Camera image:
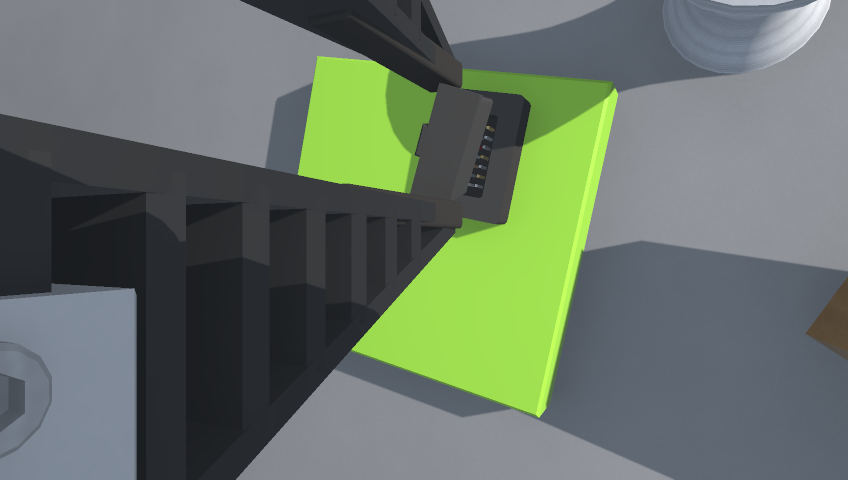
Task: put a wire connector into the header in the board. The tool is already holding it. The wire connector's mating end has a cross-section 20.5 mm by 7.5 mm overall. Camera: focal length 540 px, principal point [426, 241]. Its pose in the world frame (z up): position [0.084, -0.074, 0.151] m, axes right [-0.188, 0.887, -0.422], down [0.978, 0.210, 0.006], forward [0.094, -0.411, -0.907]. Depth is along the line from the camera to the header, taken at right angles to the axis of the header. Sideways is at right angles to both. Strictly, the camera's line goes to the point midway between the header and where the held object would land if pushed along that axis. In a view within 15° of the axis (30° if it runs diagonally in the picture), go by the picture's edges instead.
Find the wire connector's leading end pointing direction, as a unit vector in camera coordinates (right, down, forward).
[0.31, -0.23, 0.92]

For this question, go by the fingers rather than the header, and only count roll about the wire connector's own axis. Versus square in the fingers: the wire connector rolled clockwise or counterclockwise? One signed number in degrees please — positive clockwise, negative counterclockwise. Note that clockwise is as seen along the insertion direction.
20

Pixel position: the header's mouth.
[475, 155]

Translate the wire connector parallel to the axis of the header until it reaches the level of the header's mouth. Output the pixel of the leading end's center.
[496, 157]

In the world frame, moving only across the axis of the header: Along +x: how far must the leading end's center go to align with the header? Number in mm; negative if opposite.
0

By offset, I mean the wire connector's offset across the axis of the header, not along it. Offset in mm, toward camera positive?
5 mm

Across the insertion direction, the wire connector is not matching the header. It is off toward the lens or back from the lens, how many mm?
Toward the lens, 5 mm.

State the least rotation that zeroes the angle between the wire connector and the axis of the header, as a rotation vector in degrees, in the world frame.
[9, -11, 0]

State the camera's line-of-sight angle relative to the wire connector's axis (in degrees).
15

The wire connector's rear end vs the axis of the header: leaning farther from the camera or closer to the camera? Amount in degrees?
11° closer

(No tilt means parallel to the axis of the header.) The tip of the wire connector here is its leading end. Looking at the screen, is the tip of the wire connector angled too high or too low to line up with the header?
Too high

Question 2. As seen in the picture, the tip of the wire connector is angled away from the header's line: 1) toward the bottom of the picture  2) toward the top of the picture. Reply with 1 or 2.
2

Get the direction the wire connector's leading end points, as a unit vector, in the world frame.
[-0.20, -0.15, -0.97]

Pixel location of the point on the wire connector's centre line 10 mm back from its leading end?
[449, 146]

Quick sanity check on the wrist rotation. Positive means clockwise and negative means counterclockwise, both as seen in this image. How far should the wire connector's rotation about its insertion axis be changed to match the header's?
-9°

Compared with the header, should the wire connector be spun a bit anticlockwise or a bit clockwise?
anticlockwise

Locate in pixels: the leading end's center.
[462, 143]
